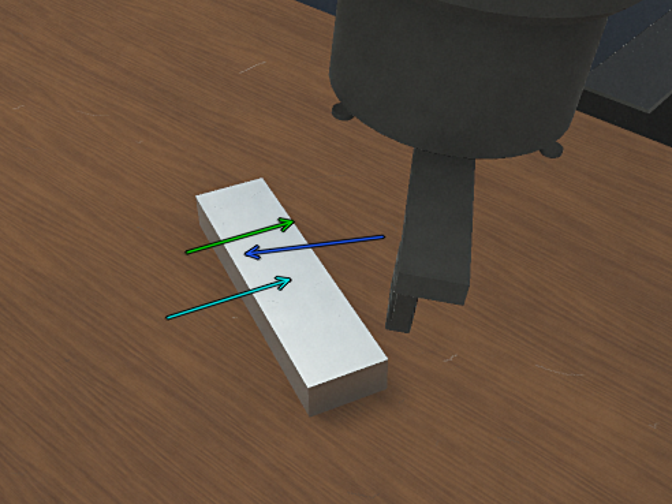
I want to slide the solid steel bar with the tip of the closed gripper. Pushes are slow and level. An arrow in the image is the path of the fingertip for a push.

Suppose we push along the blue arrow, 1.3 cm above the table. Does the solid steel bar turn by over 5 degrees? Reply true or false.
true
